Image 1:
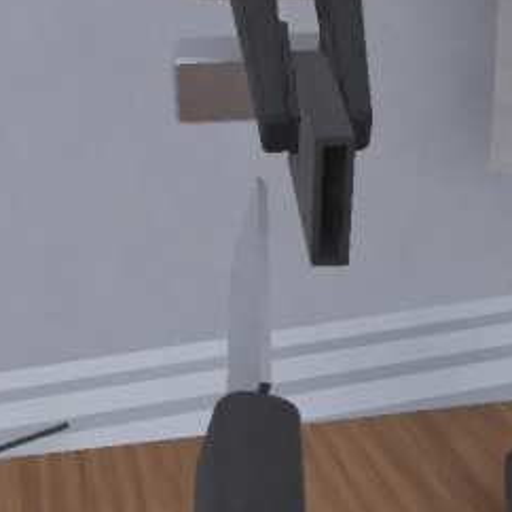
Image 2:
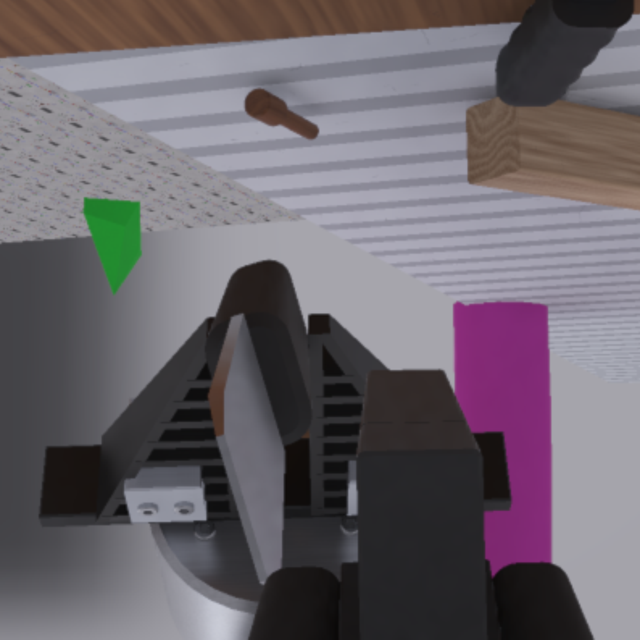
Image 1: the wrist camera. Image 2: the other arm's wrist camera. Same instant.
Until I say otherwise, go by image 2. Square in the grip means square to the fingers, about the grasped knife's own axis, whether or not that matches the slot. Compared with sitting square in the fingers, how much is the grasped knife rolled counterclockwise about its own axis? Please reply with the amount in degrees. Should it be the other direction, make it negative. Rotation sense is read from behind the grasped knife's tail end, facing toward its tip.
-15
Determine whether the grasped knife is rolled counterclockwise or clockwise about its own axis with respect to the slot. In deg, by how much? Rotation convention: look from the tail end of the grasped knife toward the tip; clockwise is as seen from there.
Clockwise, 15°
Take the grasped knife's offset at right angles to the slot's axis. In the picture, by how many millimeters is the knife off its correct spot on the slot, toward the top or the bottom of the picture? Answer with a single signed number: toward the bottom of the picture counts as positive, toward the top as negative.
+0.6 mm
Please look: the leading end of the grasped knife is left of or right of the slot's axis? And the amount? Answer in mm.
Left, 18.2 mm
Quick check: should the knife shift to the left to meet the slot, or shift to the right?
It should shift to the right.
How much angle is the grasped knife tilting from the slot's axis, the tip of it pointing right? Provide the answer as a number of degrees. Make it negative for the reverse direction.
4
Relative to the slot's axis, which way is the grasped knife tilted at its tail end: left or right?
Left
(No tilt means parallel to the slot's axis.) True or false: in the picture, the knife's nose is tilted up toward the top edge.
False
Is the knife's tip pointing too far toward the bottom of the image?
Yes
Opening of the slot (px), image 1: (332, 204)
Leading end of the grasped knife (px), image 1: (247, 212)
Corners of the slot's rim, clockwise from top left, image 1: (323, 146), (346, 145), (341, 258), (318, 259)
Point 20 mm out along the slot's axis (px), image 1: (344, 247)
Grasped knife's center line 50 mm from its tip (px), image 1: (247, 362)
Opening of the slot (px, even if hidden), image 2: (409, 509)
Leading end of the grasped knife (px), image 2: (242, 508)
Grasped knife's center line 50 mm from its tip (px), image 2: (255, 410)
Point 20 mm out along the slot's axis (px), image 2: (406, 477)
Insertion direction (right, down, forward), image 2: [-0.01, -0.03, -1.00]
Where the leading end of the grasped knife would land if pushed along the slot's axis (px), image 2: (238, 514)
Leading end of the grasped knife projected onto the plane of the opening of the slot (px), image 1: (247, 205)
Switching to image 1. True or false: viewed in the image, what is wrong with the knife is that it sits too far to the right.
False
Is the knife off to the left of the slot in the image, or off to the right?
It's off to the left.
